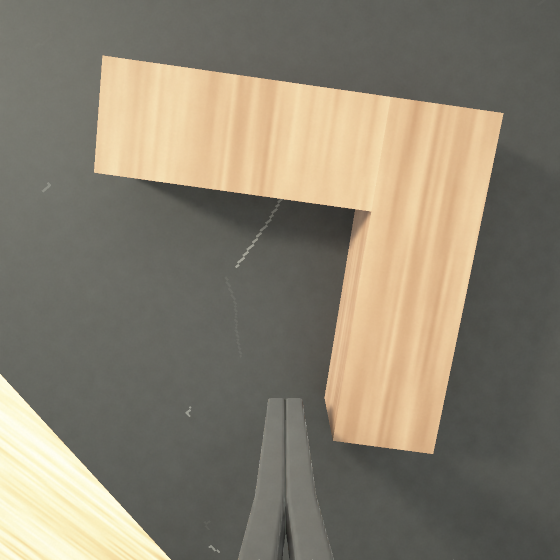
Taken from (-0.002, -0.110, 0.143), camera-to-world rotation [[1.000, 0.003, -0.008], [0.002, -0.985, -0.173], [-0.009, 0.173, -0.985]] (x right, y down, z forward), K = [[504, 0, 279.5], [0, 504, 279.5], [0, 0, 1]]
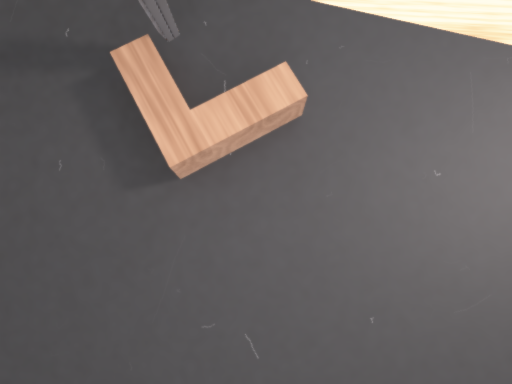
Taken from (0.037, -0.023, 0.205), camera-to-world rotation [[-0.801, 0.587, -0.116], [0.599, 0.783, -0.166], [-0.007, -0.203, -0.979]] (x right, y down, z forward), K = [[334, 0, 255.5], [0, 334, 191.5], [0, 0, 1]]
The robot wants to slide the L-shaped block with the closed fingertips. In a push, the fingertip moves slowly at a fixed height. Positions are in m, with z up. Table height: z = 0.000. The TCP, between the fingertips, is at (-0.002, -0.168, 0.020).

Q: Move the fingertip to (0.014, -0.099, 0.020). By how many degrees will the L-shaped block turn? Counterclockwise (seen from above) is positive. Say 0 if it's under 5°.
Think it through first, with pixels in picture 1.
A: The push goes from (285, 419) to (351, 145).
In picture 1, it goes mostly up.
The center of mass is at (334, 219).
The push's line passes through the center of mass.
Pushing up, through the center of mass, slides it with almost no turn.
Answer: 0

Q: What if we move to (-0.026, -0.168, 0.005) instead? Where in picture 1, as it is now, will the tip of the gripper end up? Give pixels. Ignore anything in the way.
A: (200, 396)

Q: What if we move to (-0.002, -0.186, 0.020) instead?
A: (285, 481)

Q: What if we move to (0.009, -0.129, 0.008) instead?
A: (325, 263)
